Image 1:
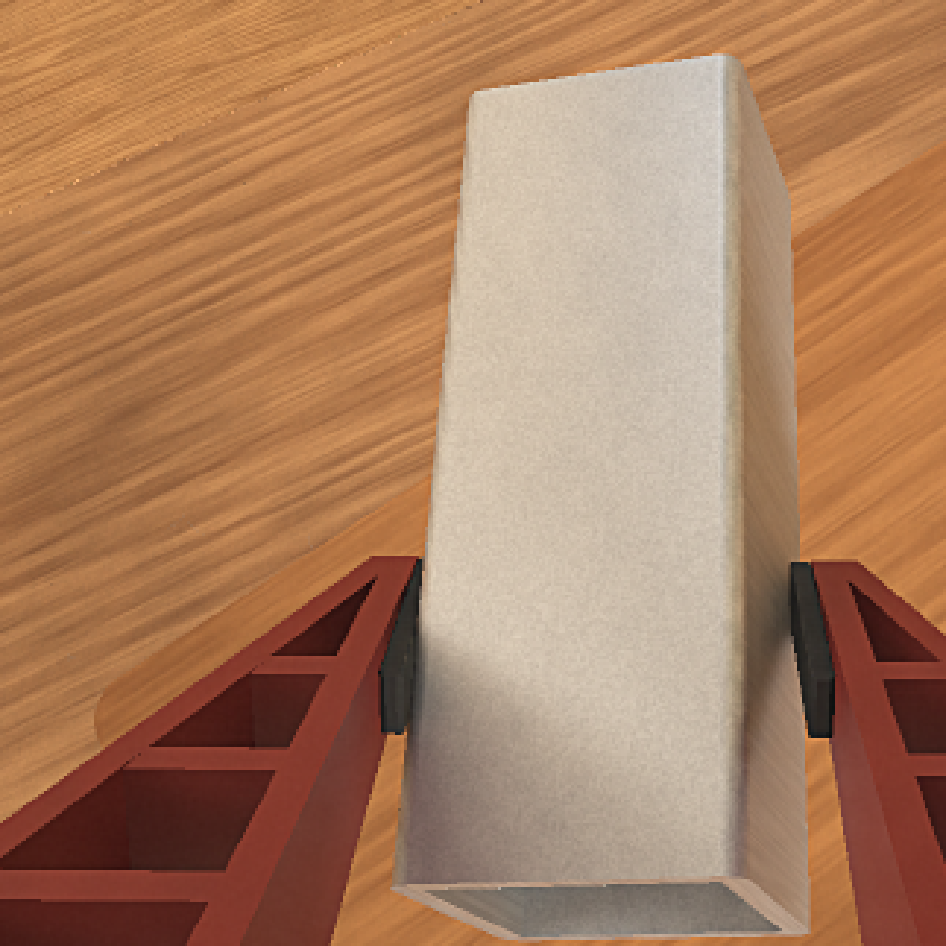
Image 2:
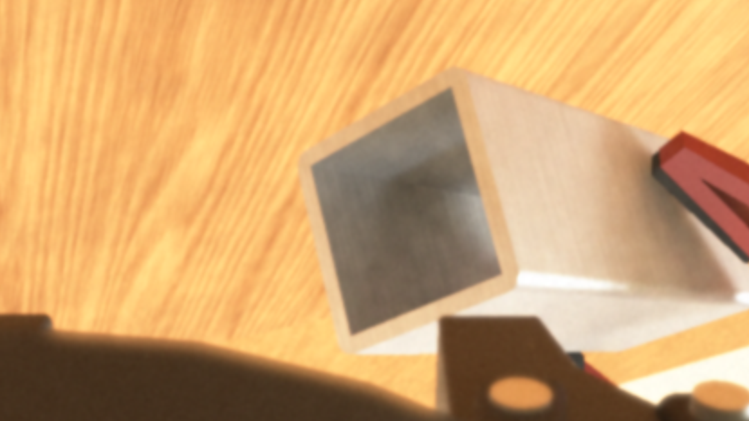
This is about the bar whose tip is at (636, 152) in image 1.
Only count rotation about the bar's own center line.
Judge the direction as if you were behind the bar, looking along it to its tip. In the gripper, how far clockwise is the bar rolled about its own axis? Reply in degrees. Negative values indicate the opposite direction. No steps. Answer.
-15

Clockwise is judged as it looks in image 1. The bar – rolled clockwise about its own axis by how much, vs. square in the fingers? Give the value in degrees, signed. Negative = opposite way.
-15

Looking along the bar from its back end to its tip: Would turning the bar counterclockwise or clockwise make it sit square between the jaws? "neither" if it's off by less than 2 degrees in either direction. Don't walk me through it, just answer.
Clockwise

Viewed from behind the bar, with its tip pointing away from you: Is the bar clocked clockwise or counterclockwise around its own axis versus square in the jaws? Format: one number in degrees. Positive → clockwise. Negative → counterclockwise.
-15
